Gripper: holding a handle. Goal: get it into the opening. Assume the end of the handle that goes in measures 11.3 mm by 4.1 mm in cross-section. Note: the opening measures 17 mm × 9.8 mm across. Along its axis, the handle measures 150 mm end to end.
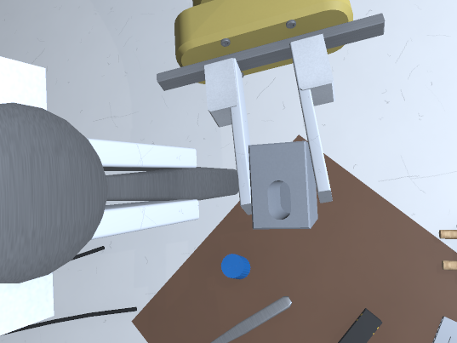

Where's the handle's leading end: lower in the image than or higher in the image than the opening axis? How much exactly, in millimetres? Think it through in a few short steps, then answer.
Leading end at (235, 181), opening at (279, 200)
Gap along the axis ≈ 0.2 mm
Pushed straight in, it lands at (236, 181)
Its miss has a component of 17.8 px toward the top of the picture
Scale that way ≈ 2.26 px/mm
Offset = 17.8 / 2.26 = 7.9 mm
Final answer: higher, 7.9 mm
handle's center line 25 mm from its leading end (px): (220, 182)
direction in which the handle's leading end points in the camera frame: [0.33, 0.02, 0.95]
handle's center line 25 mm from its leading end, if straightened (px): (220, 182)
